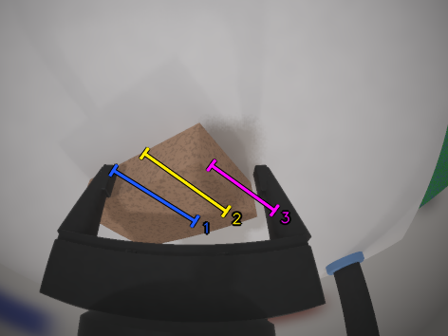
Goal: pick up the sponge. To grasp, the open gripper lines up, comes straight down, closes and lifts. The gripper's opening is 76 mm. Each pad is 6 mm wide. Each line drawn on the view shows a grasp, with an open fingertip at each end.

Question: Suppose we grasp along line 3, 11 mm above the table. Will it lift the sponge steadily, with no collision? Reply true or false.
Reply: false
